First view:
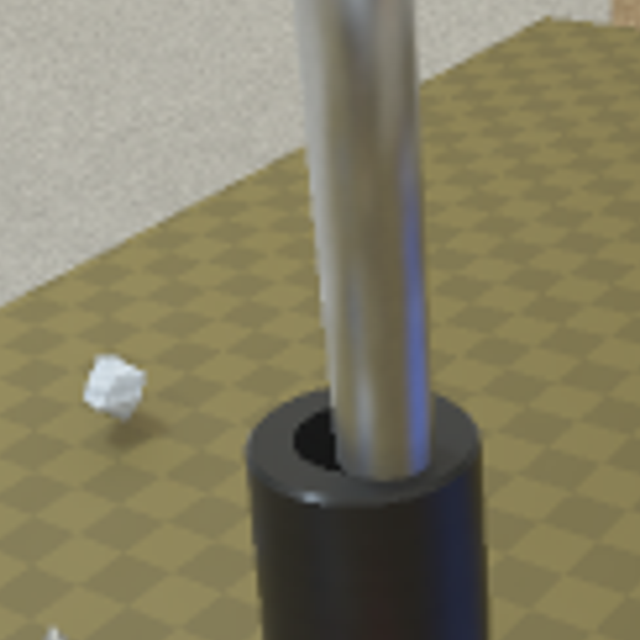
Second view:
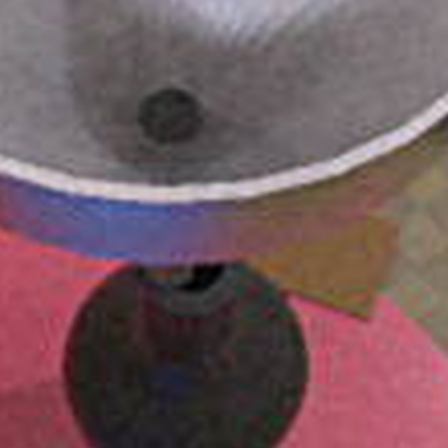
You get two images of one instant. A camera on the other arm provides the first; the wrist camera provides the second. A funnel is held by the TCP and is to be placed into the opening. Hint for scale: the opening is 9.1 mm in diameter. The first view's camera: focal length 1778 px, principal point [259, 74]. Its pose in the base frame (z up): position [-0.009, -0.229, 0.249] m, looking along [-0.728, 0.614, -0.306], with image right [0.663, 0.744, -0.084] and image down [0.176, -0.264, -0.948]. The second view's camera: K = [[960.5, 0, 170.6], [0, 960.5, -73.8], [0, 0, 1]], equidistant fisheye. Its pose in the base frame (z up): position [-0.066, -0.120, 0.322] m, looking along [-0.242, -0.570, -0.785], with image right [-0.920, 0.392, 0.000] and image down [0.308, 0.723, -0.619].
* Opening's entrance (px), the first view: [361, 436]
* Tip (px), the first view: [385, 454]
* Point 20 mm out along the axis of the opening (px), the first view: [340, 146]
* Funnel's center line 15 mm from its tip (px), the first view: [370, 235]
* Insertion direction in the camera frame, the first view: [0.08, 0.95, 0.31]
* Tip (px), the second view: [170, 265]
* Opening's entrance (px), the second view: [192, 262]
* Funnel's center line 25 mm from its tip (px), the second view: [170, 200]
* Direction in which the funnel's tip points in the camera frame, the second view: [0.00, 0.62, 0.79]
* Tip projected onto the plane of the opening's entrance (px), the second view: [170, 265]
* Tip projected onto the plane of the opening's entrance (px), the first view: [385, 456]

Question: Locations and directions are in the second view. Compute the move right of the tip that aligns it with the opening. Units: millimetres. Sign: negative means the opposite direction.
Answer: 3.0

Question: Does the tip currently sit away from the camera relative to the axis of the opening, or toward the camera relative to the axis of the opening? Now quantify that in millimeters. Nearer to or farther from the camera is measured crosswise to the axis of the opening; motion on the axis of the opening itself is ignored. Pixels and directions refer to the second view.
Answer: 0.6 mm toward

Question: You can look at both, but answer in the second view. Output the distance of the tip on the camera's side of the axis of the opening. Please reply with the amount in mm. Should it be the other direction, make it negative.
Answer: 0.6
